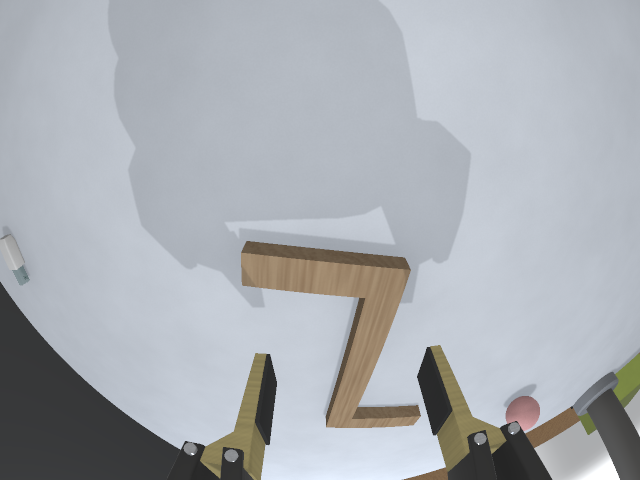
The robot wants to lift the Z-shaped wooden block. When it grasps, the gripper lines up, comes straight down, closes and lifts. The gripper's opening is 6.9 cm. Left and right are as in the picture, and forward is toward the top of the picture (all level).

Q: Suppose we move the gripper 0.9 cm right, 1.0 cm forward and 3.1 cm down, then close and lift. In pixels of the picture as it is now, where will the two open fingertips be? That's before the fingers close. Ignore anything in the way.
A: (296, 310) and (425, 304)

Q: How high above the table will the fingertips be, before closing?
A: 0.5 cm

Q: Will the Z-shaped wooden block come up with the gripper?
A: Yes.

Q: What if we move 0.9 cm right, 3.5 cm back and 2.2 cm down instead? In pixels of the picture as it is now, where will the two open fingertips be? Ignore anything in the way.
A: (300, 375) and (413, 369)

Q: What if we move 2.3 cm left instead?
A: (225, 365) and (373, 366)

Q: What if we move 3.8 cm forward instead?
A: (263, 309) and (442, 301)

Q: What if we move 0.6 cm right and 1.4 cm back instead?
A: (288, 385) and (425, 377)

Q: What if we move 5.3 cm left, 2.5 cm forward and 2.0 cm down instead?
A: (172, 295) and (309, 297)

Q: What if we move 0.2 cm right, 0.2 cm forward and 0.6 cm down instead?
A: (279, 356) and (422, 349)
